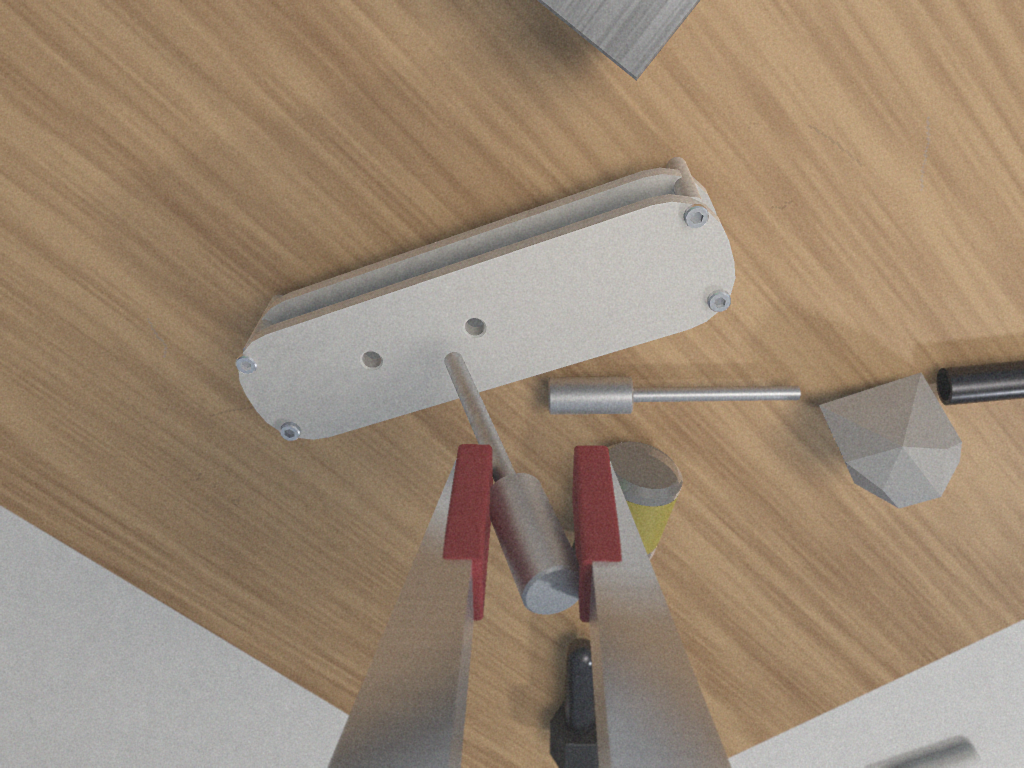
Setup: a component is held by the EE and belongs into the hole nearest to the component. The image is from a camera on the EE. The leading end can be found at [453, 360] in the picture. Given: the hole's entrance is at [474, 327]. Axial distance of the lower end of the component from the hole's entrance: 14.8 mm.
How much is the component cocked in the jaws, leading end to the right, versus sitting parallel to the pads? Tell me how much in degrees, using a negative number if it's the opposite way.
-18
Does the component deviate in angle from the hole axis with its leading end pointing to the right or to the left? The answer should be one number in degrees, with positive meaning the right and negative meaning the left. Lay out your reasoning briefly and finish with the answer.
Leading end at [453, 360]
50 mm back along its center line: [517, 504]
If it were straight, that would be at [429, 510]
The difference has a component of 86.2 px to the right
At about 5.65 px/mm, that's 86.2 / 5.65 = 15.3 mm
Its tail end leans asin(15.3 / 50) = 18° that way, so its leading end points to the left
Answer: -18
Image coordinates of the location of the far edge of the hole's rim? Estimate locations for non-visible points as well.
[473, 336]
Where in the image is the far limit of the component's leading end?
[452, 368]
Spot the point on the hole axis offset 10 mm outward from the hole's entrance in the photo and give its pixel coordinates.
[471, 349]
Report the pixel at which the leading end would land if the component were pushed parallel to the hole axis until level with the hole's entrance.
[458, 327]
